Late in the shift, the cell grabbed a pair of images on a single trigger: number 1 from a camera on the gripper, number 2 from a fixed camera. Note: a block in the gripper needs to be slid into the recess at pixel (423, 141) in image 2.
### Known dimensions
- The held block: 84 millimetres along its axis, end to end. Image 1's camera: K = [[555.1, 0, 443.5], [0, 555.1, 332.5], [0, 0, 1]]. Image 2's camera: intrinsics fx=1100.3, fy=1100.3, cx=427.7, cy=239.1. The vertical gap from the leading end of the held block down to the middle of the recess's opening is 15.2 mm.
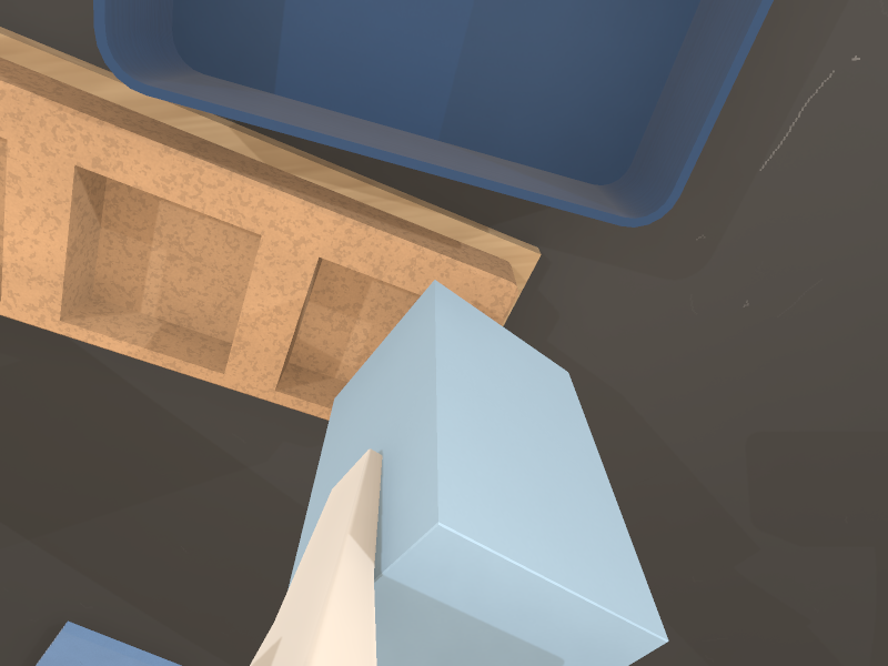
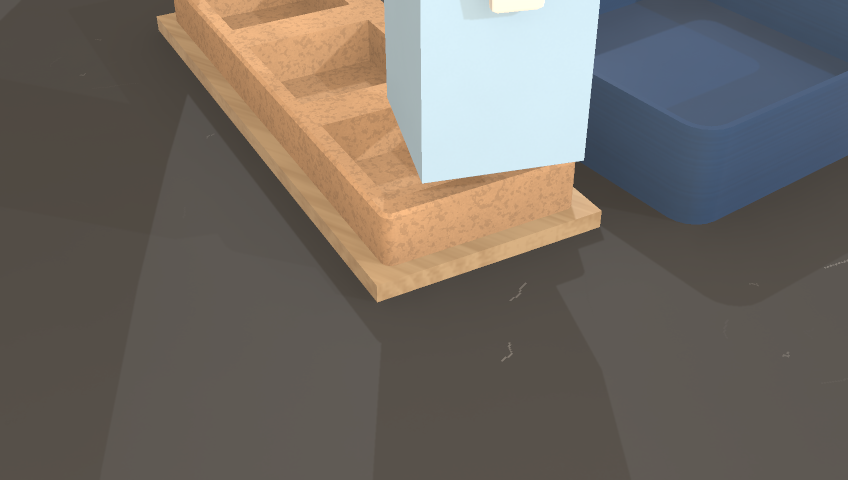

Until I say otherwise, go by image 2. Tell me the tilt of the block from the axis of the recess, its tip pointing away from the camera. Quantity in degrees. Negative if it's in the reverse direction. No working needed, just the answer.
2

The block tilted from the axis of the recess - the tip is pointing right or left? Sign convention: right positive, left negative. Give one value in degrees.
0

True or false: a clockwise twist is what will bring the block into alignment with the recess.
False

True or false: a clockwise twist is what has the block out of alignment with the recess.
True

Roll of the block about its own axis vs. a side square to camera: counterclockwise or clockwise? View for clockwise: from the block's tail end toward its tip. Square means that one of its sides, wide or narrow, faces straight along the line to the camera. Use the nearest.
counterclockwise

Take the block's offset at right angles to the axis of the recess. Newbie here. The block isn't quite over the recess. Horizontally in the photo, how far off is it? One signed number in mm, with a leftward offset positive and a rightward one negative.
-19.3 mm

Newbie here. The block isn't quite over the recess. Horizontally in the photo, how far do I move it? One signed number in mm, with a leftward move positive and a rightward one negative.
+19.3 mm

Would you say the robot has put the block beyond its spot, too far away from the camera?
No
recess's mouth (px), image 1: [373, 355]
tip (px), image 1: [450, 385]
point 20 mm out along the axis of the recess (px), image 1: [365, 389]
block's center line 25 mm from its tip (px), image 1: [453, 439]
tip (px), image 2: [481, 128]
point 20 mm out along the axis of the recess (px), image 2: [423, 89]
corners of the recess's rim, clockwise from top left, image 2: [321, 125], [452, 91], [529, 157], [389, 199]
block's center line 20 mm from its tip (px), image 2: [483, 73]
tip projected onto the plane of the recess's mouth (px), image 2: [480, 168]
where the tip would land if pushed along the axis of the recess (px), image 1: [449, 359]
